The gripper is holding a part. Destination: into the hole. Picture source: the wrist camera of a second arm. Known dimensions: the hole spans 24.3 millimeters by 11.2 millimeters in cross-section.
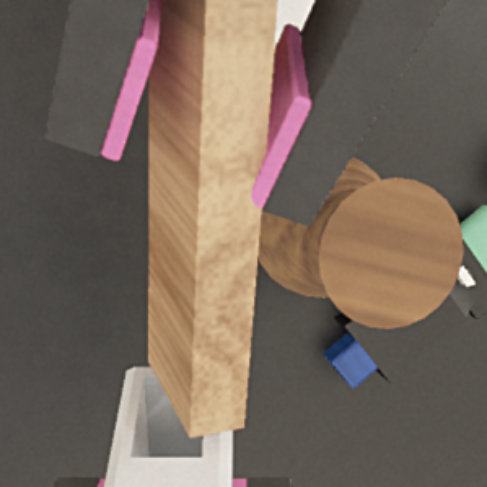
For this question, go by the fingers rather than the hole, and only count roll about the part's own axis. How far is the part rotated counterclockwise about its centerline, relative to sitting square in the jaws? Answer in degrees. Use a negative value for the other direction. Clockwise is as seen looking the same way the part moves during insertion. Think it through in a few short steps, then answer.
Across its tip, its midline runs from [172, 400] to [214, 393]
Square in the fingers, that would run from [171, 397] to [216, 397]
So it's rolled about 17° counterclockwise
Answer: 17

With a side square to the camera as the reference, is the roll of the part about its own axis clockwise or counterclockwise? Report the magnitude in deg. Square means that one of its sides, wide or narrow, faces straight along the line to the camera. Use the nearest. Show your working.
Across its tip, its midline runs from [172, 400] to [214, 393]
Square to the camera, that would run from [171, 396] to [216, 397]
So it's rolled about 20° counterclockwise
Answer: counterclockwise, 20 deg

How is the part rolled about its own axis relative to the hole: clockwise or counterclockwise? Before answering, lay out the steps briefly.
Across its tip, its midline runs from [172, 400] to [214, 393]
Matched to the hole, that would run from [171, 396] to [216, 398]
So it's rolled about 21° counterclockwise
Answer: counterclockwise

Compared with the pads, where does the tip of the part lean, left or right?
right

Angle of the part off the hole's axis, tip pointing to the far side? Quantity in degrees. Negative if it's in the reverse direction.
2

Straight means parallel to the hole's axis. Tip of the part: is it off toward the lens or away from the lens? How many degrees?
Away from the lens, 2°

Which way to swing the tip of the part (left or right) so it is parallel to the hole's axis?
right

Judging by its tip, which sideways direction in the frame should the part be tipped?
Right
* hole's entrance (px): [170, 413]
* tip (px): [193, 397]
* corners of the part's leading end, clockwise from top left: [154, 367], [194, 361], [237, 429], [192, 437]
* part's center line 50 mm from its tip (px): [205, 90]
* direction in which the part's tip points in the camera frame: [-0.06, 0.82, 0.56]
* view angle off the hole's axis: 56 deg
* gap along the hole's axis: 2.8 mm
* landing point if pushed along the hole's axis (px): [194, 411]
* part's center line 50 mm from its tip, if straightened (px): [183, 86]
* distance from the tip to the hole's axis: 3.9 mm
